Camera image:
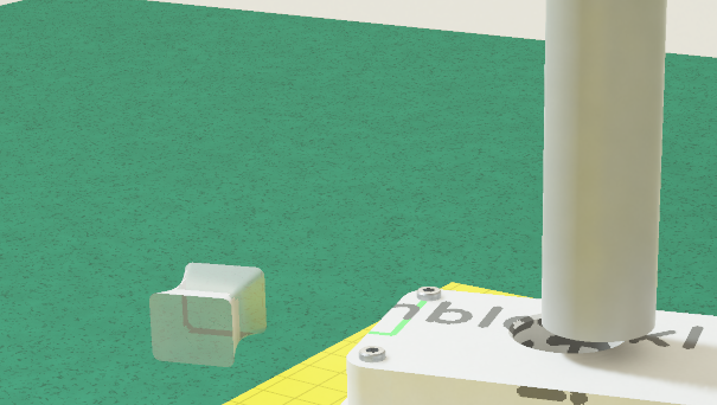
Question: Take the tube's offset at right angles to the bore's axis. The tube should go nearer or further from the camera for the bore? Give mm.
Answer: Further, 8.6 mm.
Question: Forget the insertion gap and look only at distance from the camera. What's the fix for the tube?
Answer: Move it away from the camera.
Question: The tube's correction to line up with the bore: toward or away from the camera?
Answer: Away
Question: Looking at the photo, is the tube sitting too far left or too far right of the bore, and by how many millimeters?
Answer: Too far right, 6.0 mm
